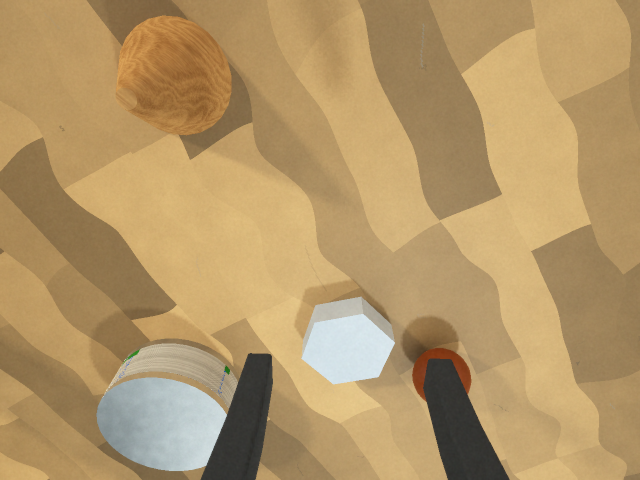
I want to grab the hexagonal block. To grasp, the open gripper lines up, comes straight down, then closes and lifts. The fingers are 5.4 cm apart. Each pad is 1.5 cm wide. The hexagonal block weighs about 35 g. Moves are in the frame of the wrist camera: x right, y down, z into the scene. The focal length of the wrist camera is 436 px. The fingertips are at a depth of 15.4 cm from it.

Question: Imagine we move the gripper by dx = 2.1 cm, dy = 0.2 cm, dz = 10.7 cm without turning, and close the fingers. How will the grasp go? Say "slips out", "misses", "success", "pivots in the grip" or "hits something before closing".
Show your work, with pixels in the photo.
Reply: Open fingertips: (326, 319) and (416, 322)
Their height above the table: 1.3 cm
Way in: a finger hits the hexagonal block at (313, 332).
Answer: hits something before closing

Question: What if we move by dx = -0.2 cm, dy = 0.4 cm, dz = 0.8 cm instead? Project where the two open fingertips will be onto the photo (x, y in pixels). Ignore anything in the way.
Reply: (269, 374) and (415, 379)

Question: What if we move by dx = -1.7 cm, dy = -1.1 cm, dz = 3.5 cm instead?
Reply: (242, 321) and (367, 325)

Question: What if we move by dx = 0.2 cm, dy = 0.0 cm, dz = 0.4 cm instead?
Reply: (279, 366) and (428, 371)

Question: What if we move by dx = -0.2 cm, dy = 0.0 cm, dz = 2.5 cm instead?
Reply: (273, 351) and (404, 355)

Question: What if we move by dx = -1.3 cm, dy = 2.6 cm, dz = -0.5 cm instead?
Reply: (233, 450) and (391, 455)

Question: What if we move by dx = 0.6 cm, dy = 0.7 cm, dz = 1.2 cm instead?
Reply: (292, 379) and (434, 383)

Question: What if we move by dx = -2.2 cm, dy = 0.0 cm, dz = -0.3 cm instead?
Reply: (208, 372) and (364, 377)
